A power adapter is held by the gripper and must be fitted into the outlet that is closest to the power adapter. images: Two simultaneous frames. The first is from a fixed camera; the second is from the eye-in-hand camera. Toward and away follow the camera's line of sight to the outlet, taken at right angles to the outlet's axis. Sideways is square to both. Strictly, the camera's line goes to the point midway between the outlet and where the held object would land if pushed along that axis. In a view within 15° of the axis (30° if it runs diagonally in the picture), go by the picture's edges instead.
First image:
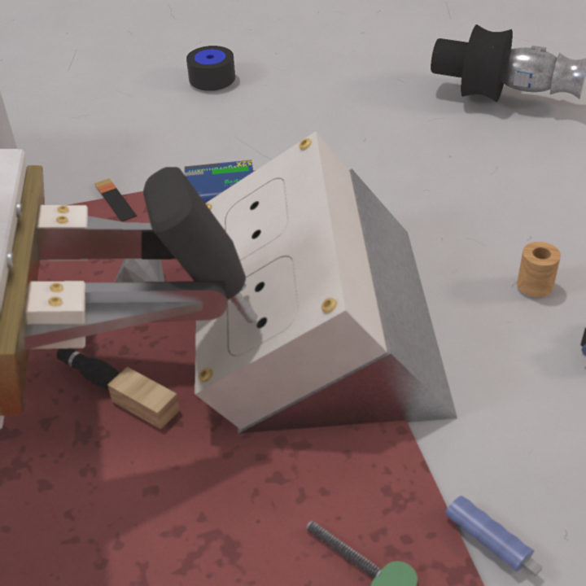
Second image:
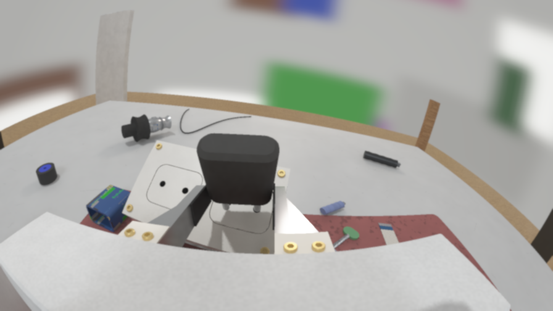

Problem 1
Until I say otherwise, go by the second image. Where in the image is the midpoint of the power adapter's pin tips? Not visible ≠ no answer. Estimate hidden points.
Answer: (241, 208)

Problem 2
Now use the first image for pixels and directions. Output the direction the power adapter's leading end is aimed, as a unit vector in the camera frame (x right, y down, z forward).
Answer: [0.45, 0.63, 0.63]

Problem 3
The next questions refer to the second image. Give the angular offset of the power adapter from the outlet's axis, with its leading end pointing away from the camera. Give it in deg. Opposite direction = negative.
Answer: -8.1

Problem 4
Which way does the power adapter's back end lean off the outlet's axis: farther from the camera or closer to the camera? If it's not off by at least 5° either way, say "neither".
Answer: farther

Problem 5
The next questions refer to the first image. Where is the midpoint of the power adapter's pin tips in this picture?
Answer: (247, 303)

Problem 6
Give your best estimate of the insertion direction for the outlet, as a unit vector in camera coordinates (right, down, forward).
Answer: [0.58, 0.57, 0.58]

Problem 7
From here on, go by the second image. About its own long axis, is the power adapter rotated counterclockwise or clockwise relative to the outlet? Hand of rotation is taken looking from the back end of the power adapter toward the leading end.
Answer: counterclockwise

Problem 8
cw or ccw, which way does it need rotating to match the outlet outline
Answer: cw

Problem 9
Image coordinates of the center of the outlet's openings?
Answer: (242, 205)

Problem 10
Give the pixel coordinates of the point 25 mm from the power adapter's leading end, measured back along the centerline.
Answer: (240, 186)

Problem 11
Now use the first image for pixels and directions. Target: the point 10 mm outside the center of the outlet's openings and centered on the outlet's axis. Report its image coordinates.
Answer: (243, 288)

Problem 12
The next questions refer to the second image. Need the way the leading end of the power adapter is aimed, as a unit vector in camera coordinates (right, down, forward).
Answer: [-0.10, 0.66, 0.75]

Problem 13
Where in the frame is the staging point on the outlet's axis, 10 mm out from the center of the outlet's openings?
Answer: (240, 200)

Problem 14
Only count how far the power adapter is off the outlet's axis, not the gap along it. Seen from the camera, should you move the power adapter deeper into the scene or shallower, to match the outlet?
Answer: Deeper

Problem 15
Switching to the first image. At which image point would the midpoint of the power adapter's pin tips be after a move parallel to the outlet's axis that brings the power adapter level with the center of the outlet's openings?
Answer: (254, 309)

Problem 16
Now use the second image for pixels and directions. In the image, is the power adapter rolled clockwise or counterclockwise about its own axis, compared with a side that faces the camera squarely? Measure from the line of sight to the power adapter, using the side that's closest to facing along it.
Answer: clockwise

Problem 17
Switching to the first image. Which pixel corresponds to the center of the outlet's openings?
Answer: (260, 304)

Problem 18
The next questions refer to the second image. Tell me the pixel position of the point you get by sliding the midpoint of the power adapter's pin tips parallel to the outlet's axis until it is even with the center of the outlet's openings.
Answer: (242, 210)

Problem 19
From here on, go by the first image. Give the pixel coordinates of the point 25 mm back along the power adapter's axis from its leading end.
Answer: (212, 257)

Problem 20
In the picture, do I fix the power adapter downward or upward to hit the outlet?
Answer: Fix it upward in the picture.

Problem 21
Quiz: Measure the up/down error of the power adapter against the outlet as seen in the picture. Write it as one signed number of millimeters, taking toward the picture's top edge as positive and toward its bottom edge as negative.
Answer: -3.0 mm
